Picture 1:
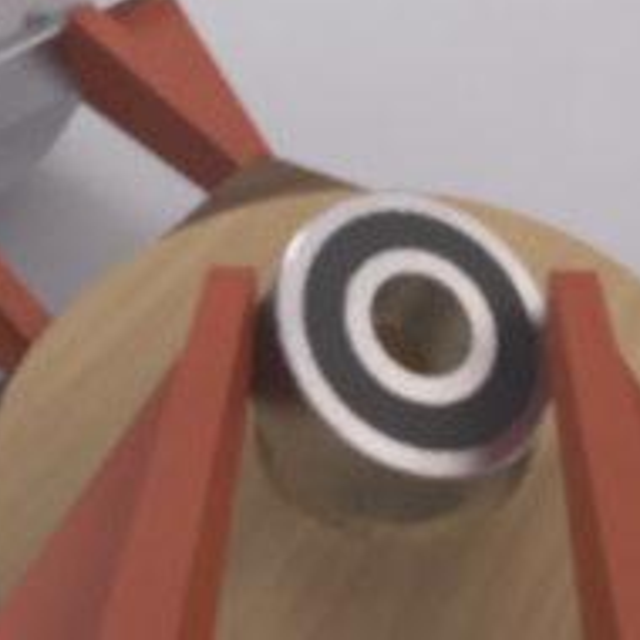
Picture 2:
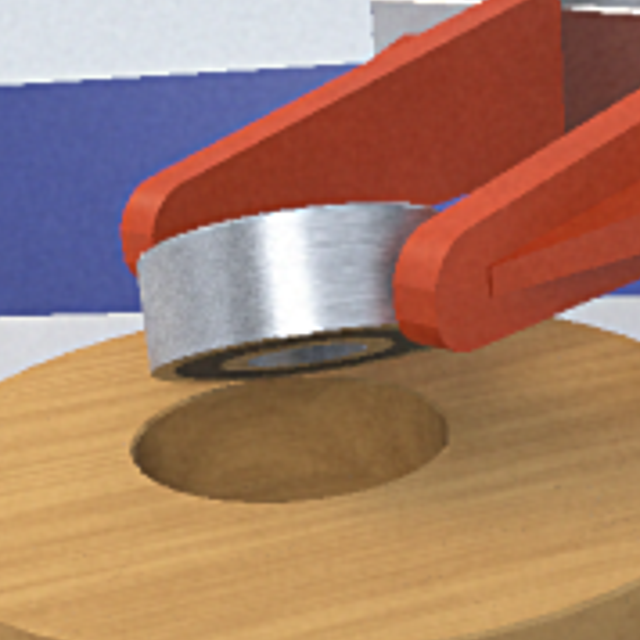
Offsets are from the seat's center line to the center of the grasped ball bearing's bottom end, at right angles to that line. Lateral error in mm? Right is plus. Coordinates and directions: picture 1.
-2 mm
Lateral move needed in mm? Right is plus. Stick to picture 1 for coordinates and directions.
2 mm
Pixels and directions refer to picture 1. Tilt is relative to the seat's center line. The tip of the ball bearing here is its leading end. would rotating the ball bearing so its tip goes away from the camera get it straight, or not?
no
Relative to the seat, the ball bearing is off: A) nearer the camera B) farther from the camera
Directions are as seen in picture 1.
A
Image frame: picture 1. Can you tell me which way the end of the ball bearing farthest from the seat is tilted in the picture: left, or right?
Right
